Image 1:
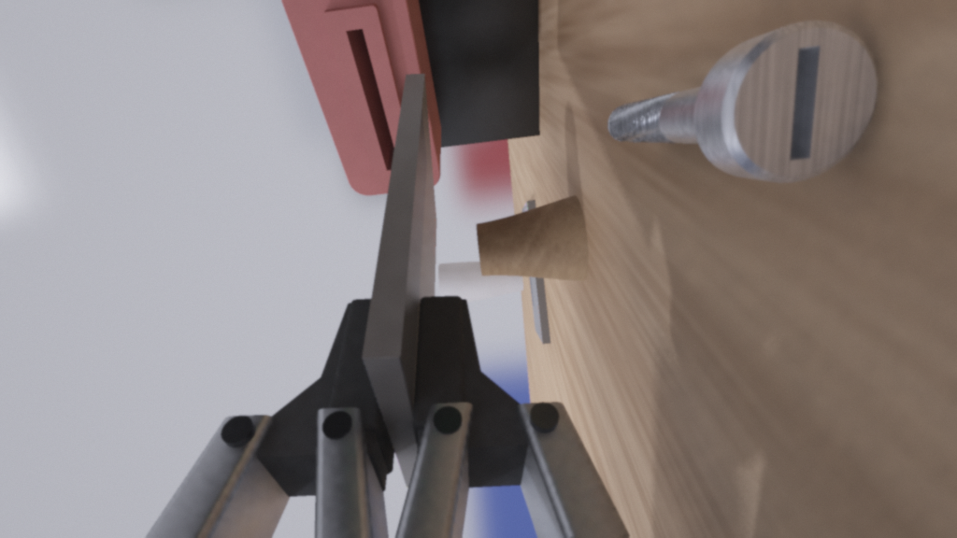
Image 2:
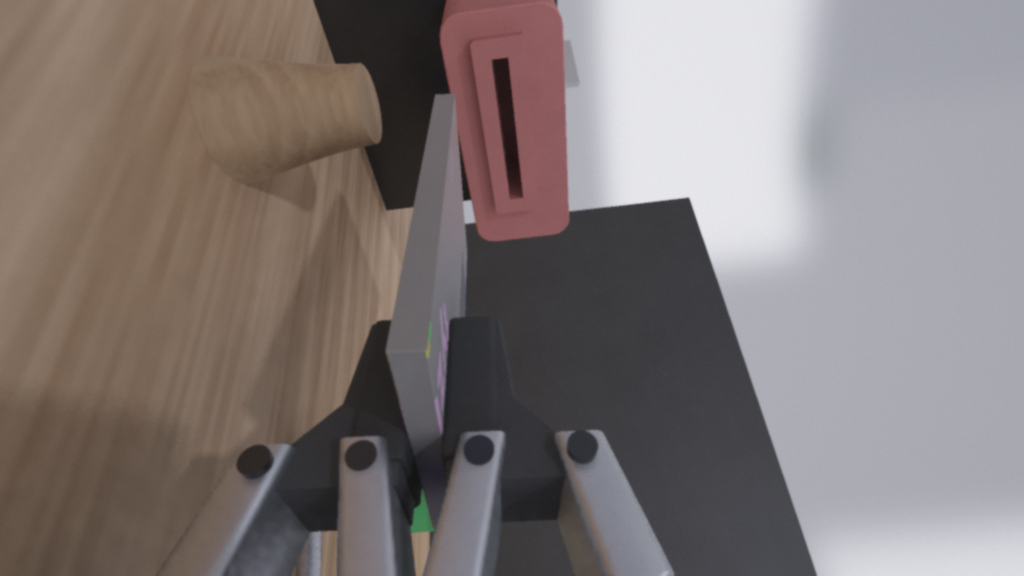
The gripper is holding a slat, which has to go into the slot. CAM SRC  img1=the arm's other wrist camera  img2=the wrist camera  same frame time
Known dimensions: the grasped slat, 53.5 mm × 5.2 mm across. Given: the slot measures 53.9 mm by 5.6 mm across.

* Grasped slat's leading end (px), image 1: (423, 157)
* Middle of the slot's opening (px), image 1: (376, 107)
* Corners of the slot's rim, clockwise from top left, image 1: (345, 30), (362, 28), (400, 169), (386, 170)
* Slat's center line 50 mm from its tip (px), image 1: (415, 269)
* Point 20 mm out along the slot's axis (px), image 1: (369, 133)
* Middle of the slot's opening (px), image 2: (509, 136)
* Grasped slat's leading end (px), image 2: (453, 182)
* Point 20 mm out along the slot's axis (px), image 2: (511, 163)
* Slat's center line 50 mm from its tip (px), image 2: (444, 289)
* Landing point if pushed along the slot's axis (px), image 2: (456, 133)
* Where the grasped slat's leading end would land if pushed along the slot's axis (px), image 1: (427, 110)

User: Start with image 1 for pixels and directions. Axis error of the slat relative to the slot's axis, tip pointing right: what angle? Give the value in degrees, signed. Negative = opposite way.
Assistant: -0.4

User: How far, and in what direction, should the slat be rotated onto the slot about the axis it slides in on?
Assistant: 6.3 degrees counterclockwise

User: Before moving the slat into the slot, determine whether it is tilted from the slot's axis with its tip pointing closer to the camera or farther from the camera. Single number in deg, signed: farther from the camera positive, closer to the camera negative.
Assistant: -2.0

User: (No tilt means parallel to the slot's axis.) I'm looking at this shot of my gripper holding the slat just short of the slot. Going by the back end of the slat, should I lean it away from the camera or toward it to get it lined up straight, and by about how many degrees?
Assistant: Toward the camera, 2.0°
